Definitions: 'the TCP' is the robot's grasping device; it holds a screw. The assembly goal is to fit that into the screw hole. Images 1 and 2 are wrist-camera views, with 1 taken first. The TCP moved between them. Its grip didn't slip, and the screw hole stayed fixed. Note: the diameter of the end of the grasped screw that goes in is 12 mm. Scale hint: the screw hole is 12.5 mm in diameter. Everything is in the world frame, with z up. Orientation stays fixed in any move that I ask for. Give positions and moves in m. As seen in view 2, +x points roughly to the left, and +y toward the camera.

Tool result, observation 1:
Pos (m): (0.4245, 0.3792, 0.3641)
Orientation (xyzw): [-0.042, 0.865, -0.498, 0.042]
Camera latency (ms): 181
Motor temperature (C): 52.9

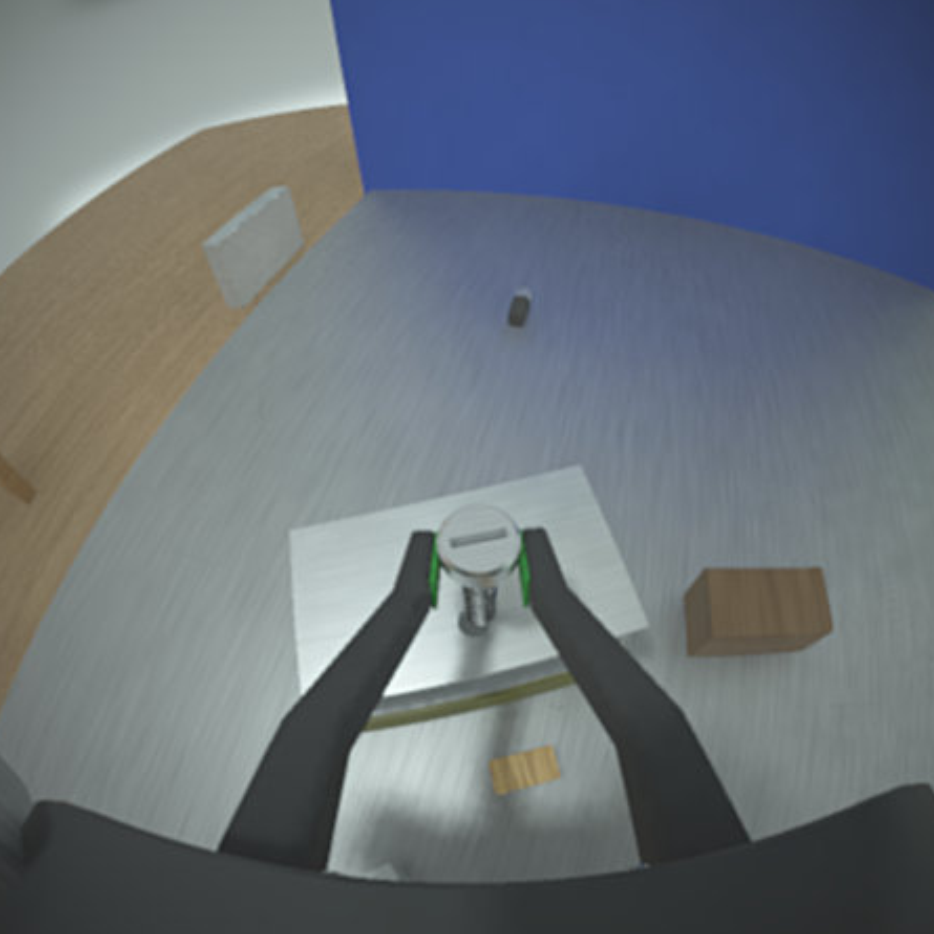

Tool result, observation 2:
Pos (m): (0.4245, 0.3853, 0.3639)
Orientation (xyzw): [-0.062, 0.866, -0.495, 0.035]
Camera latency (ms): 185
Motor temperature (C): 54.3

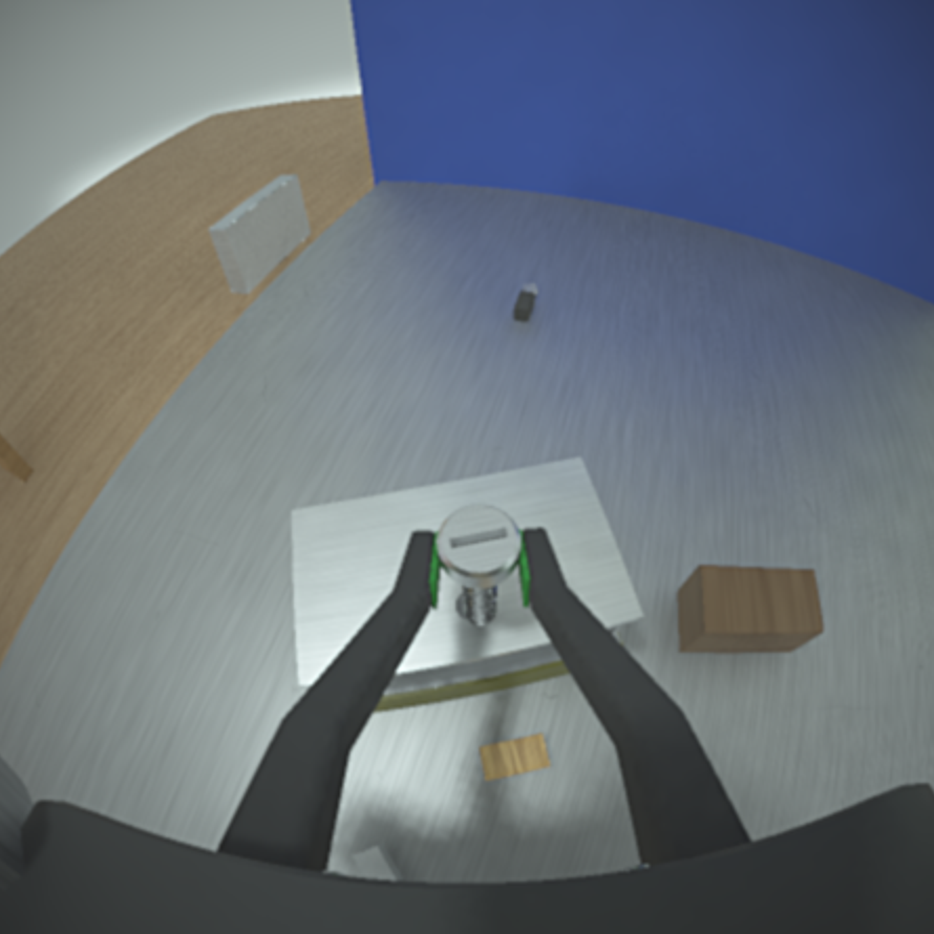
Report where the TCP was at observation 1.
(0.4245, 0.3792, 0.3641)

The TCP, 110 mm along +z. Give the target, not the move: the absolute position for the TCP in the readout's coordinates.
(0.4245, 0.3853, 0.4739)

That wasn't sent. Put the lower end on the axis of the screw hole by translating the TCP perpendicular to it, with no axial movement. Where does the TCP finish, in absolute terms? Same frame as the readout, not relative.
(0.4281, 0.3832, 0.3639)

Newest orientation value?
[-0.062, 0.866, -0.495, 0.035]
